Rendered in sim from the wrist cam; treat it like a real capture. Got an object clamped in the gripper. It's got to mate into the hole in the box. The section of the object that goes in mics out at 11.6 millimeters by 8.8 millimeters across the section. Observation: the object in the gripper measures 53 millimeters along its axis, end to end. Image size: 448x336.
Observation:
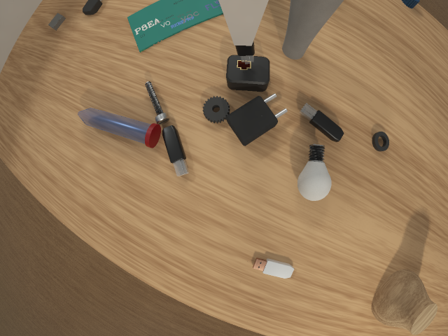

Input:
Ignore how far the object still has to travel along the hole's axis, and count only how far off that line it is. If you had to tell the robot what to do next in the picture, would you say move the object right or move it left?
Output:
I'd say move it left.

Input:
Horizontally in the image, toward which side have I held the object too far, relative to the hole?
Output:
The right.

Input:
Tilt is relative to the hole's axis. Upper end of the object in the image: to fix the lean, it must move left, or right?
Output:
right

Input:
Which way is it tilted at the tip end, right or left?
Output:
right
